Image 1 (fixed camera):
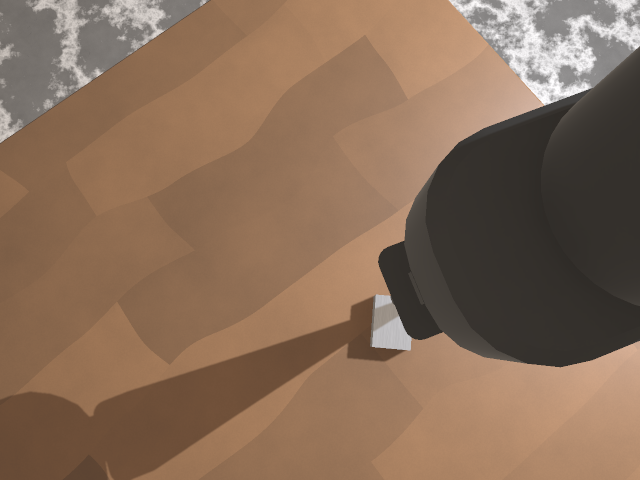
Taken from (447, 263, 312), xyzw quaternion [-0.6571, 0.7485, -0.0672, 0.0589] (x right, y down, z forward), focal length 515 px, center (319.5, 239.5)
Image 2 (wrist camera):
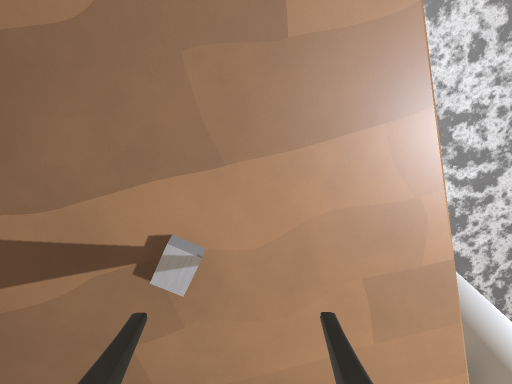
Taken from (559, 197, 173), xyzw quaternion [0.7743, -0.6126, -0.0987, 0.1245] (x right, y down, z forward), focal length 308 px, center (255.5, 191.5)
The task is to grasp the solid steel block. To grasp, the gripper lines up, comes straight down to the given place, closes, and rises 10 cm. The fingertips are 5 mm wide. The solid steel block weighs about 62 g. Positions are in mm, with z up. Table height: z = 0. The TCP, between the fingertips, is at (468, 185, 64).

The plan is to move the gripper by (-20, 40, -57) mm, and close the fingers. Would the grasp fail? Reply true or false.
false

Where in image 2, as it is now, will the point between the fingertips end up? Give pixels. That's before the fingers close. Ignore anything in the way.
(168, 264)

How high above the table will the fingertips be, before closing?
8 mm

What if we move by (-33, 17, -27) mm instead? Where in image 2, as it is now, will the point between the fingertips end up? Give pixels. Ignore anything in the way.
(192, 324)

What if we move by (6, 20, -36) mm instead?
(203, 251)

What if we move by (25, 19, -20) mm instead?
(206, 234)
